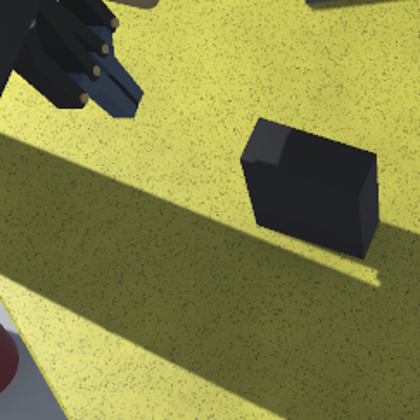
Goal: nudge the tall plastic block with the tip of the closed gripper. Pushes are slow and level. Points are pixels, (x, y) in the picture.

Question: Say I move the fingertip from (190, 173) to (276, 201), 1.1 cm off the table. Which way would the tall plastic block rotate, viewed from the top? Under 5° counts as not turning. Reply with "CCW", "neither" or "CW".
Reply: neither
